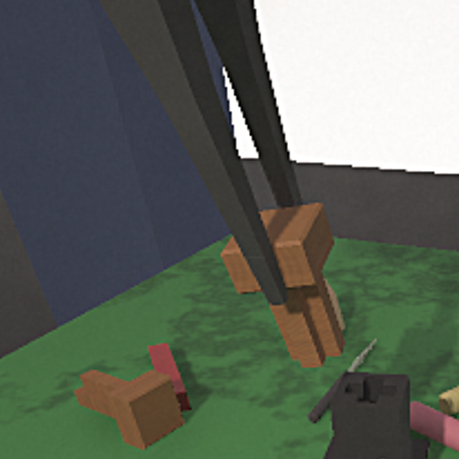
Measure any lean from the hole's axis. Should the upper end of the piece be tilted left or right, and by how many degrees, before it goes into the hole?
Right, 12 degrees
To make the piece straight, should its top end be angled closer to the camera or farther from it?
It should be angled farther from the camera.
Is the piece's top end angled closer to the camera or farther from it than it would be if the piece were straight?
It's angled closer to the camera.
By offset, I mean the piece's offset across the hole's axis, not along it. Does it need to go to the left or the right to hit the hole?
right
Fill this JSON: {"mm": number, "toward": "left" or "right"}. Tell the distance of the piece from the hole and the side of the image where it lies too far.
{"mm": 18.5, "toward": "left"}
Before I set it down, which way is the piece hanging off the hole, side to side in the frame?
Left
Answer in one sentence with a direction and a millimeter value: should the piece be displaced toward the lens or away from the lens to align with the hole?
It should be displaced 4.5 mm toward the lens.
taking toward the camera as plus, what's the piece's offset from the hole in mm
-4.5 mm
